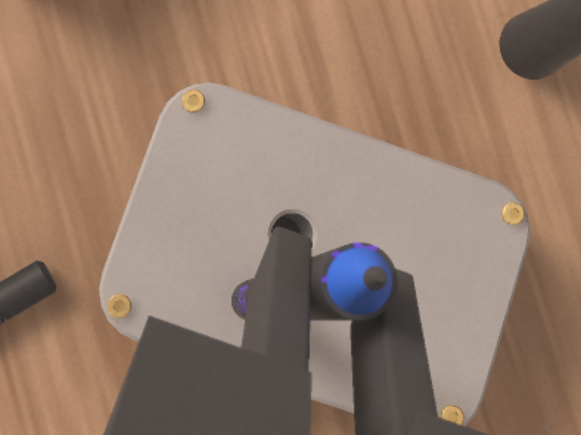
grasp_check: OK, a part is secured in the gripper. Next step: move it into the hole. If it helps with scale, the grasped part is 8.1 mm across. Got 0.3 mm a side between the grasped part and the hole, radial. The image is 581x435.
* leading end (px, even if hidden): (250, 300)
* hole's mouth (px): (292, 234)
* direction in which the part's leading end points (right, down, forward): [-0.16, 0.20, 0.97]
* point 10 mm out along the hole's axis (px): (298, 232)
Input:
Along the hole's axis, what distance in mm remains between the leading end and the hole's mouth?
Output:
Unclear when looking along the axis: roughly 0 to 11 mm. A look from the side would settle it.
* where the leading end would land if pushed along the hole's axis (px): (250, 300)
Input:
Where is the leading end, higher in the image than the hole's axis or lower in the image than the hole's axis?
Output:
lower
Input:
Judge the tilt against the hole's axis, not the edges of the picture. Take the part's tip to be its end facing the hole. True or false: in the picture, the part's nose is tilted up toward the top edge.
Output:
False
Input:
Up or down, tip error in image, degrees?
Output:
Down 3°
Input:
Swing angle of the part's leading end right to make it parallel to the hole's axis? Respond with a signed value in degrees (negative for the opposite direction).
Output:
0
